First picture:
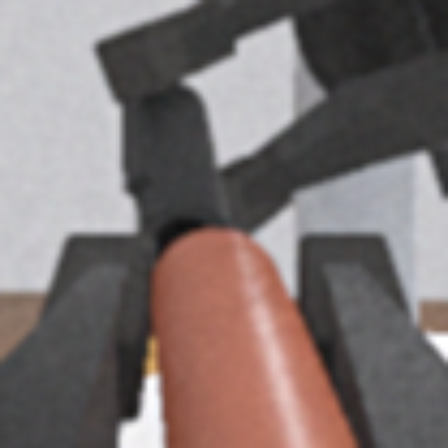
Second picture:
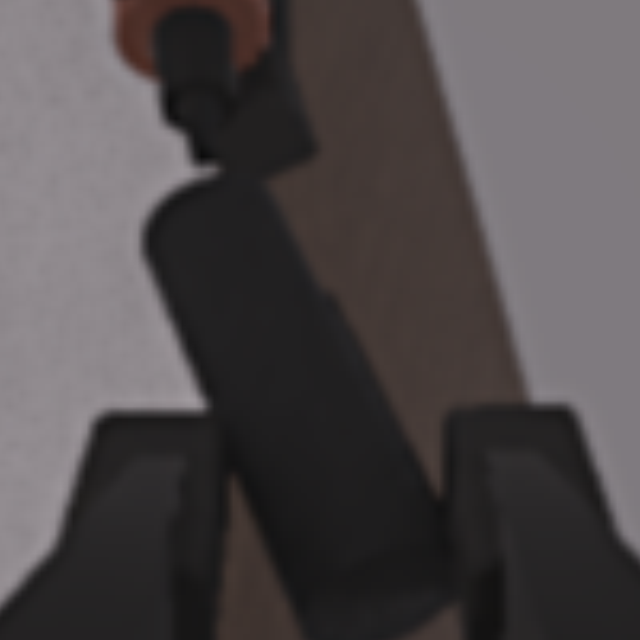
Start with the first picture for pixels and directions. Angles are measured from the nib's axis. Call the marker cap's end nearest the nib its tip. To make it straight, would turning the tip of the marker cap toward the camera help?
Yes

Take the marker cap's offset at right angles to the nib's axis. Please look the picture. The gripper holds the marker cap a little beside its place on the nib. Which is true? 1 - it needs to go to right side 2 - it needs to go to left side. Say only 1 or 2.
1

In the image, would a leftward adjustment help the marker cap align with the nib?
No

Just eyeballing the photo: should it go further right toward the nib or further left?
It should go further right.
